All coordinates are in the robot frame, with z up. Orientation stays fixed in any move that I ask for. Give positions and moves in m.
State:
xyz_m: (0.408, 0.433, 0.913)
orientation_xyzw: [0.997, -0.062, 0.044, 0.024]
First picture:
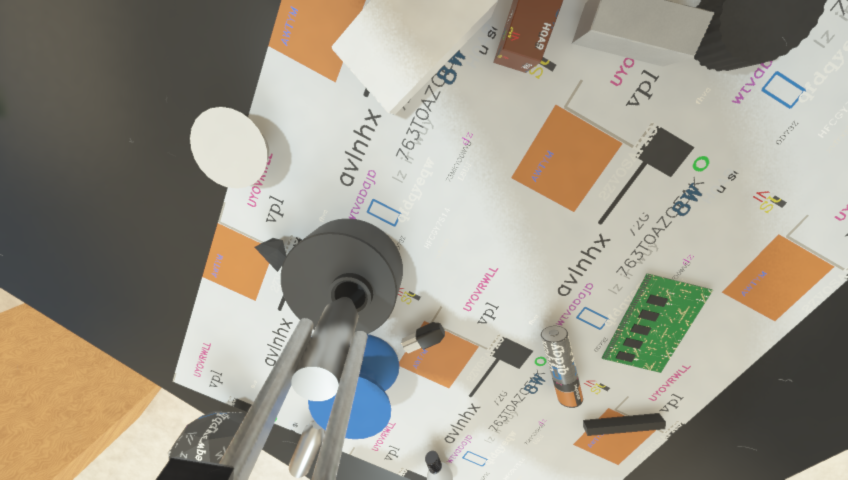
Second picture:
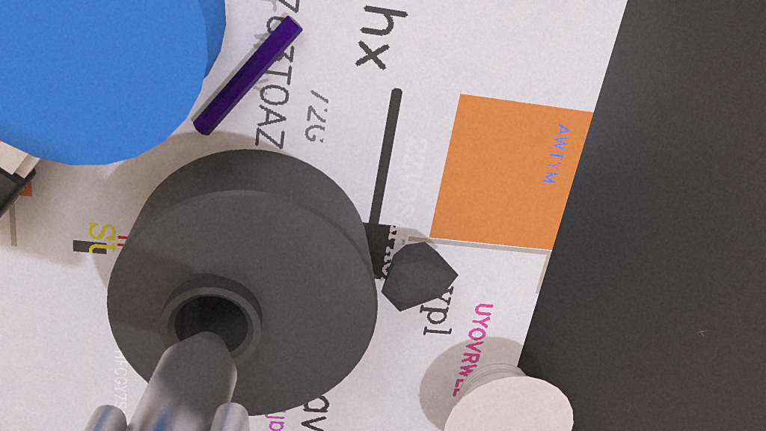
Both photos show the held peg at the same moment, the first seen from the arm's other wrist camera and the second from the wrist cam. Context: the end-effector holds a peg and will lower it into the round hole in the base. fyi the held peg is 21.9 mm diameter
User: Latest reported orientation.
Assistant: [0.997, -0.062, 0.044, 0.024]
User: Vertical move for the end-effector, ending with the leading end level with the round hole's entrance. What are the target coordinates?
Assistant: (0.408, 0.433, 0.905)
